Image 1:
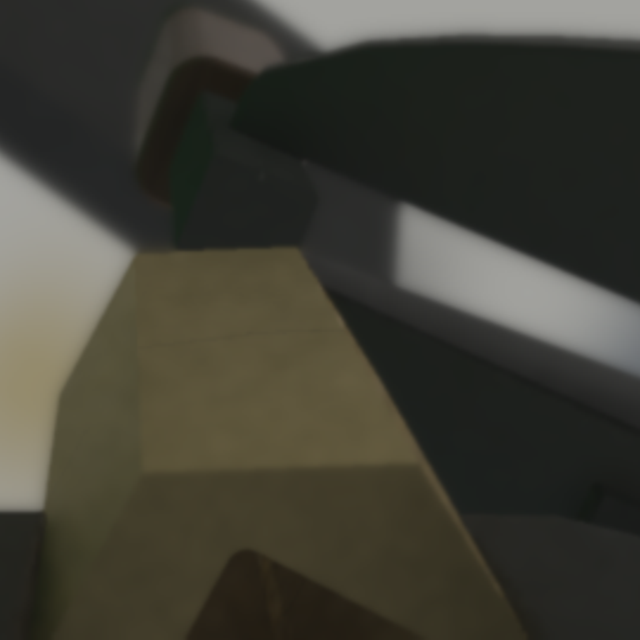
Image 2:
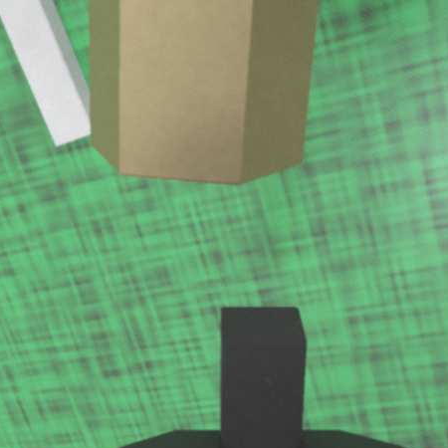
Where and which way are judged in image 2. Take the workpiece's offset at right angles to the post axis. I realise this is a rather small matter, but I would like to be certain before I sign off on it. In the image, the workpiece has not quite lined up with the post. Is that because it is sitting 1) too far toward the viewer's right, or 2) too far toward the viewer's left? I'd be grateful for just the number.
2

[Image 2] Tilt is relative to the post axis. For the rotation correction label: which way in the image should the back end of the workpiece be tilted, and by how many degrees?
Left, 3.1°

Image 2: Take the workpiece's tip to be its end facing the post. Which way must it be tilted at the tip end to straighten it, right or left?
right
